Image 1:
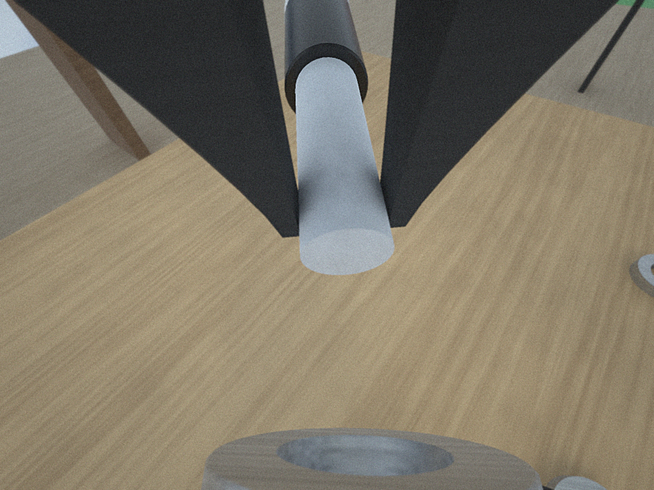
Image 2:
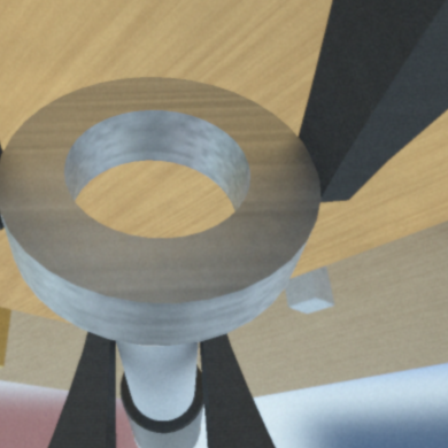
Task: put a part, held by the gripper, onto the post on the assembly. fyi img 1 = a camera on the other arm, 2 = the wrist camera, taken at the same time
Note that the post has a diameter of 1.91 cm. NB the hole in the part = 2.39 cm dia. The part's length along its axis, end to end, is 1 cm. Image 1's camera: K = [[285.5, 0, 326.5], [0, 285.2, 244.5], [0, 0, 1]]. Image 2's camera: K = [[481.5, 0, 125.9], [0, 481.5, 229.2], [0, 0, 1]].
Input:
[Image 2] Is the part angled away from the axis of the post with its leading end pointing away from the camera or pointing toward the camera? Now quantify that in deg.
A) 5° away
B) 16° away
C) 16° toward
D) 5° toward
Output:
D

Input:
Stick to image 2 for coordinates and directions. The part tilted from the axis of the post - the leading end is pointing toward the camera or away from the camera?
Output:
Toward

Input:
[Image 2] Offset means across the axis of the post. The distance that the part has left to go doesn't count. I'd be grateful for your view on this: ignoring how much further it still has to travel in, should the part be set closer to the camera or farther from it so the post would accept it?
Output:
farther

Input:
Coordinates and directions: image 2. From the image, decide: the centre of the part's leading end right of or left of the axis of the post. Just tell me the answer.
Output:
Right

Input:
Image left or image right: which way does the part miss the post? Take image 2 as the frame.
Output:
Image right
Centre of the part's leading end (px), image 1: [362, 449]
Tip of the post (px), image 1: [347, 255]
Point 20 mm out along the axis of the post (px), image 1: [360, 358]
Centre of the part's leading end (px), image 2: [153, 216]
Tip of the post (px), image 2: [153, 301]
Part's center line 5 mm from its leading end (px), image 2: [155, 191]
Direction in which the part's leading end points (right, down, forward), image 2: [0.00, 0.64, 0.77]
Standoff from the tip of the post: 32 mm
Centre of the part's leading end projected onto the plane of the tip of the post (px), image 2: [160, 311]
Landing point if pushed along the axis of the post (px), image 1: [340, 250]

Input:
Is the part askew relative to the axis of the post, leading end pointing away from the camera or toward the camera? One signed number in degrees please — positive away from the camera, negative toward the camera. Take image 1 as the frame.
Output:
-5

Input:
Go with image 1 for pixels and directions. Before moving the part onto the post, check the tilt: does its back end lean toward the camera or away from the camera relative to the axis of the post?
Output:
Away

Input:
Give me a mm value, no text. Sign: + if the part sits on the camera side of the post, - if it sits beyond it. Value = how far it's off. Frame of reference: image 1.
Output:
2

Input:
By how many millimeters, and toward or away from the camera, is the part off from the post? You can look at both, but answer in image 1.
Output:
2 mm toward the camera.
